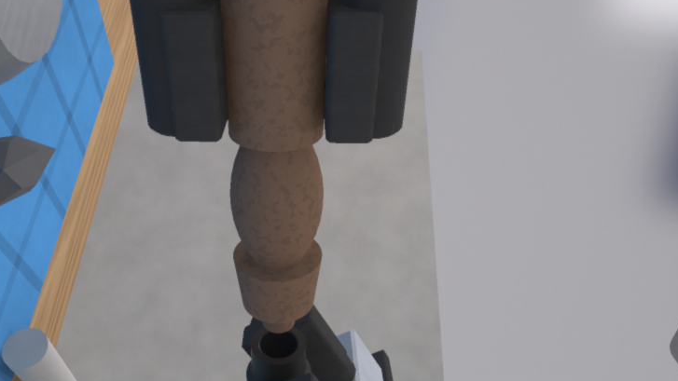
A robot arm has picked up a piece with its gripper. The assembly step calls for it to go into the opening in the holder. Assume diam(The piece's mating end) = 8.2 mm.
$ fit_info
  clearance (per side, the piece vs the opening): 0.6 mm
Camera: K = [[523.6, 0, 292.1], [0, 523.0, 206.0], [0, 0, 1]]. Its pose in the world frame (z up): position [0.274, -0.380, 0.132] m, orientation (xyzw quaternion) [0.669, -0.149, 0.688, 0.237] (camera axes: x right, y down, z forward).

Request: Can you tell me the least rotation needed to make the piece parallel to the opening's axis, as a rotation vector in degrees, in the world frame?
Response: [0, 0, 0]

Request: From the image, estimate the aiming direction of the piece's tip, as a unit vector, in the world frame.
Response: [0.00, -0.99, 0.12]

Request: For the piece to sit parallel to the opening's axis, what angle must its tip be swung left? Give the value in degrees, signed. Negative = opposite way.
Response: 0.0

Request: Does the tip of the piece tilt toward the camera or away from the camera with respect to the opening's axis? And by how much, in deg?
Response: 0.0°

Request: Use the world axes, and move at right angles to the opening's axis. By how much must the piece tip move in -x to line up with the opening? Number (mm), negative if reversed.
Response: 3.8

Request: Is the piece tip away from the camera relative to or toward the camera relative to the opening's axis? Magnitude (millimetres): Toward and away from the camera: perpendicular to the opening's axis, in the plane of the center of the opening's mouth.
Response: 3.8 mm away

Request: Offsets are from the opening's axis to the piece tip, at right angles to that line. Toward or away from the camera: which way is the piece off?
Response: Away from the camera
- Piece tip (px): (278,321)
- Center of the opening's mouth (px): (278,343)
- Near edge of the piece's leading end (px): (278,333)
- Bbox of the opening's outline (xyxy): [259, 329, 297, 357]
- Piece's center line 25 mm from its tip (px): (277,240)
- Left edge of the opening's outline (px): (259,343)
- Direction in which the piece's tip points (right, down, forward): [0.00, 0.85, 0.52]
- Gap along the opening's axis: 3.5 mm
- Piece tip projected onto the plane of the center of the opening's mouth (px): (278,332)
